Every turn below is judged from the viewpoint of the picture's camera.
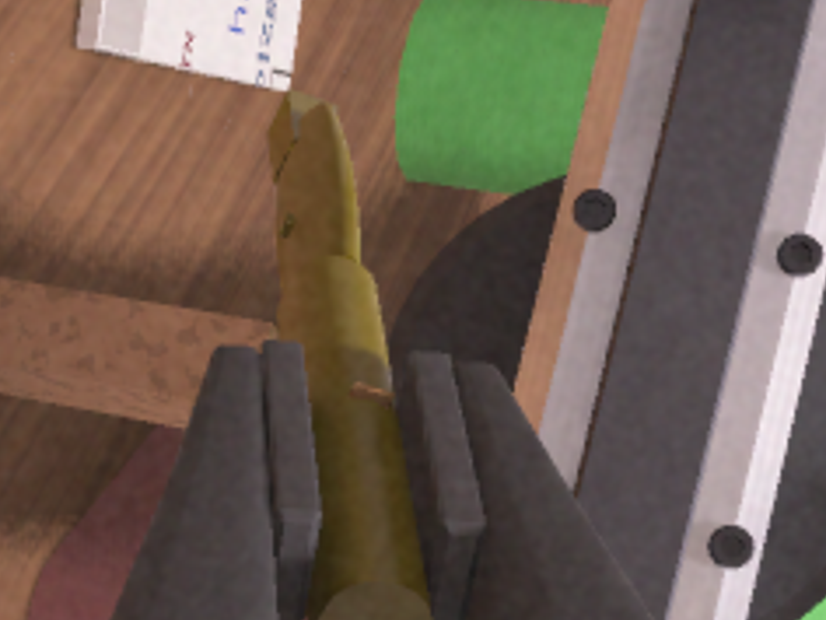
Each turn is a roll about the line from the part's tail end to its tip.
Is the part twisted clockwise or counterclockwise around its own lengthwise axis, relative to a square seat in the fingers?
Clockwise
